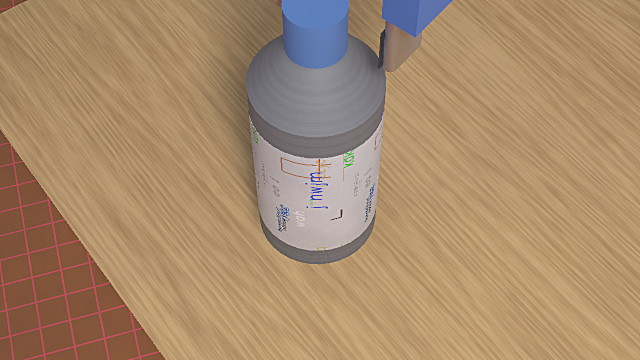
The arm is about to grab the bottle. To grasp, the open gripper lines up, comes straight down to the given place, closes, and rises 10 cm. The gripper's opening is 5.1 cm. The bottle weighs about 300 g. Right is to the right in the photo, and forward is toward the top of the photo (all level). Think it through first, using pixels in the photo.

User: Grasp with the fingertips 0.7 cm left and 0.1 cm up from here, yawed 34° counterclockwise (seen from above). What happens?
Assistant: Open fingertips: (274, 19) and (391, 26)
Their height above the table: 14.4 cm
Way in: clear.
The fingers overlap it by 2.1 cm from their tips.
Width at the pads: 2.8 cm
Once gripped, the pads press on it head-on.
Weight: about 300 g
Center of mass: (316, 141), 0.7 cm horizontally from the middle of where it's gripped
The pads can hold that.
Answer: It's held firmly, and lifts cleanly.
